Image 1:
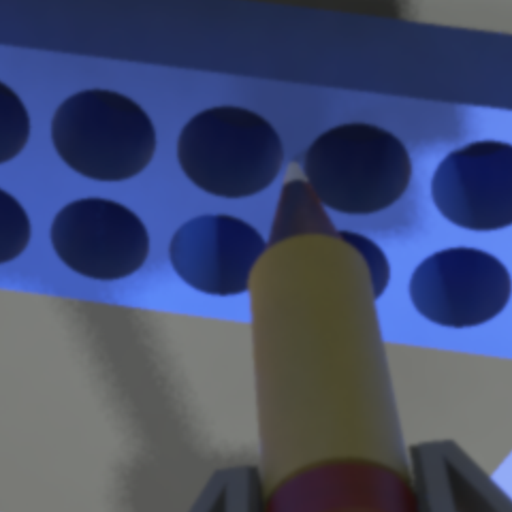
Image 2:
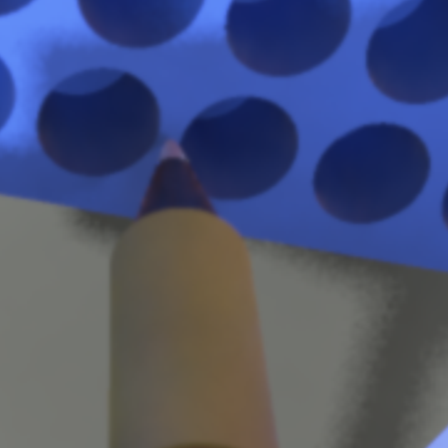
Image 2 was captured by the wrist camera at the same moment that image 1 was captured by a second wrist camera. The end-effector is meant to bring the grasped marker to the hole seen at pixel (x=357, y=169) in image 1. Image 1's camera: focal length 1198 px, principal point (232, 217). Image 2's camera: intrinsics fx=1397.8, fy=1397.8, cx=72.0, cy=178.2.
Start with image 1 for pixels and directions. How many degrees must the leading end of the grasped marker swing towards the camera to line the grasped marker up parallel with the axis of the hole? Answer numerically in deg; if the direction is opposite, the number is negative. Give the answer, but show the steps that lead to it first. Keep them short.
If it were straight, the grasped marker would be seen about 32° from end-on
It's seen about 33° from end-on
Its tail end leans 33 - 32 = 1° further from the camera, so its leading end points nearer to the camera
Final answer: -1
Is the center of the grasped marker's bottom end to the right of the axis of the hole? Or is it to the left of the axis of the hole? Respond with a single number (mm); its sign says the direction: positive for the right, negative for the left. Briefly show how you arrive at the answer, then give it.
Leading end at (293, 166), hole at (357, 169)
Gap along the axis ≈ 2.2 mm
Pushed straight in, it lands at (293, 160)
Its miss has a component of 63.8 px to the left
Scale that way ≈ 5.6 px/mm
Offset = 63.8 / 5.6 = 11.4 mm
Final answer: -11.4
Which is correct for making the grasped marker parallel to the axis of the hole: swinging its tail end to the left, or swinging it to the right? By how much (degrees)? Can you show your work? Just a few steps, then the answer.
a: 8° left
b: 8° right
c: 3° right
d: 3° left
Leading end at (293, 166)
50 mm back along its center line: (318, 353)
If it were straight, that would be at (271, 348)
The difference has a component of 47.2 px to the right
At about 6.99 px/mm, that's 47.2 / 6.99 = 6.8 mm
Its tail end leans asin(6.8 / 50) = 8° that way, so its leading end points to the left
Final answer: a
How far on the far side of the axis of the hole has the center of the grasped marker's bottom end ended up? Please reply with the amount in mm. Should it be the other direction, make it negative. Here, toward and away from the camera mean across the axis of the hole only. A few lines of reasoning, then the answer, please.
Image 1: leading end at (293, 166), hole at (357, 169)
Image 2: leading end at (170, 145), hole at (98, 123)
Let g be the gap along the axis, d the offset away from image 1's camera, and s the offset to the right in image 1
s ≈ -11.4 mm
In image 1 it looks -0.2 mm out along the axis: 0.52 g + 0.85 d + 0.04 s = -0.2
In image 2 it looks 5.9 mm out along the axis: 0.52 g - 0.78 d - 0.34 s = 5.9
Solving: g = 2.3 mm, d = -1.1 mm
Final answer: -1.1
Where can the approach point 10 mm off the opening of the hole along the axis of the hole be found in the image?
(356, 200)
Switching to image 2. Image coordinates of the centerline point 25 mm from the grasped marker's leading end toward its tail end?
(177, 232)
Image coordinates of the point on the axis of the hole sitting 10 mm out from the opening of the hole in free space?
(106, 157)
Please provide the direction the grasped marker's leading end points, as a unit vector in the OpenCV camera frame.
[0.02, -0.51, 0.86]
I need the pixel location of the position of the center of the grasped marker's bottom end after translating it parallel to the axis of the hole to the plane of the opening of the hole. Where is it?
(168, 137)
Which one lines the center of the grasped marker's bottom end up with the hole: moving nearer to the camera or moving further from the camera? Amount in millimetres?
6.0 mm nearer
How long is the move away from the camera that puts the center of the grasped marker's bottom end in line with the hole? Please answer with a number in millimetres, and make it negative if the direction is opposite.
-6.0
